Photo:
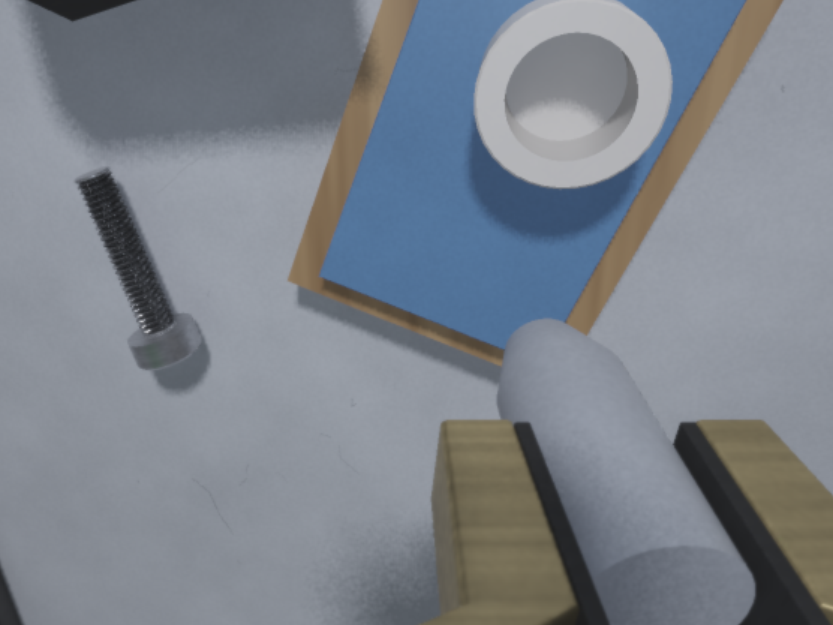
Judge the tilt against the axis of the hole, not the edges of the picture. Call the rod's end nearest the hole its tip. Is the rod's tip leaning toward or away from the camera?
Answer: It's leaning toward the camera.
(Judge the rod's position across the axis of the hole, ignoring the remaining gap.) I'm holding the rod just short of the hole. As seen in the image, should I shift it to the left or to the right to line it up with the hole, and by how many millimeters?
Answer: To the right, 8 mm
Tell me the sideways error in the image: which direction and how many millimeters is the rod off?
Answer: Left, 8 mm
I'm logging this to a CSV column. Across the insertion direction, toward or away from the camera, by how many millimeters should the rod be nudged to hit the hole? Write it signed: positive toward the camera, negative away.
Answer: 25
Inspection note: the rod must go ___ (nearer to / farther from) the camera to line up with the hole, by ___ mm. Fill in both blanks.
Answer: Nearer to, 25 mm
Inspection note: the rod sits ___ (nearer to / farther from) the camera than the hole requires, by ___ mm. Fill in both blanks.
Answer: Farther from, 25 mm
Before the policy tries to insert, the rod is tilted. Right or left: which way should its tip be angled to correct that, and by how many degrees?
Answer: Right, 12 degrees
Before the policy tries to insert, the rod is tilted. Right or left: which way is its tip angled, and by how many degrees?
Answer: Left, 12 degrees
